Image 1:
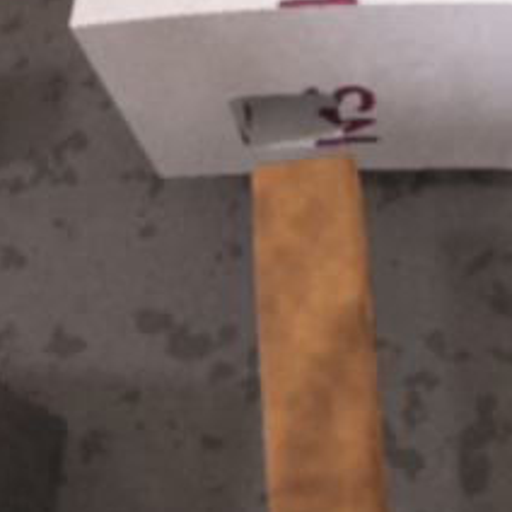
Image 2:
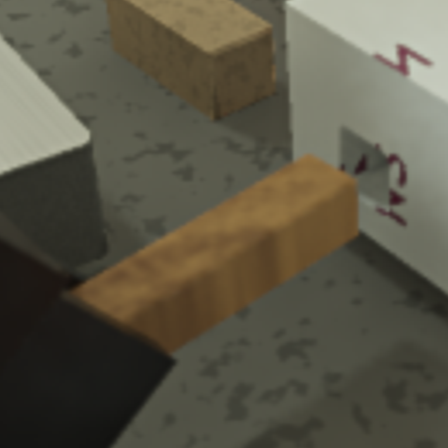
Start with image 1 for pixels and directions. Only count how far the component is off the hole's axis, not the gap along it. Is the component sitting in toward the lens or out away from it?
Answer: in

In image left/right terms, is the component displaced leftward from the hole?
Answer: No

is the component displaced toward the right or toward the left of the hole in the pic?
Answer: toward the right

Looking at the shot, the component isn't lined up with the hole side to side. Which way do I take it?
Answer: Left

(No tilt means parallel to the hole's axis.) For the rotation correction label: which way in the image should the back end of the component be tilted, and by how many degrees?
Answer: Left, 5.8°

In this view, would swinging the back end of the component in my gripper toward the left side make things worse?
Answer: No

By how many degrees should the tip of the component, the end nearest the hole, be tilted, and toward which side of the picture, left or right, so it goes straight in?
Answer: 5.8° to the right
